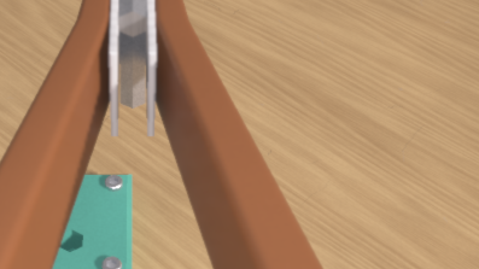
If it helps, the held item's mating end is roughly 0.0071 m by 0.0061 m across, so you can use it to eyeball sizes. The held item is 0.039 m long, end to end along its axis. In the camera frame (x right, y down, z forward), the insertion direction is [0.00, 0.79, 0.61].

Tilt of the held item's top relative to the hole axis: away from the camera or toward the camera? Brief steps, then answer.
If it were straight, the held item would be seen about 47° from end-on
It's seen about 43° from end-on
Its top leans 47 - 43 = 4° toward the camera, so its bottom points away from the camera
Answer: Toward

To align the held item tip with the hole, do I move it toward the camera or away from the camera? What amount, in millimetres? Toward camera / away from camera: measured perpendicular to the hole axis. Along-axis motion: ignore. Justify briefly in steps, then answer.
Bottom at [132, 99], hole at [70, 240]
Gap along the axis ≈ 49.2 mm
Pushed straight in, it lands at [132, 226]
Its miss has a component of 11.7 px away from the camera
Scale that way ≈ 2.85 px/mm
Offset = 11.7 / 2.85 = 4.1 mm
Answer: Toward, 4.1 mm

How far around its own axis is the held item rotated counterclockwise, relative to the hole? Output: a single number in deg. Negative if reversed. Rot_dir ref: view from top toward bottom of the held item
0
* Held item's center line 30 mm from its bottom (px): [132, 6]
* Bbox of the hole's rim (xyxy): [58, 230, 83, 251]
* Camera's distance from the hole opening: 23.0 cm
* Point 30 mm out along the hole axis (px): [65, 167]
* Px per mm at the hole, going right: 3.6
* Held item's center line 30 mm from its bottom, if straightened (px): [132, 0]
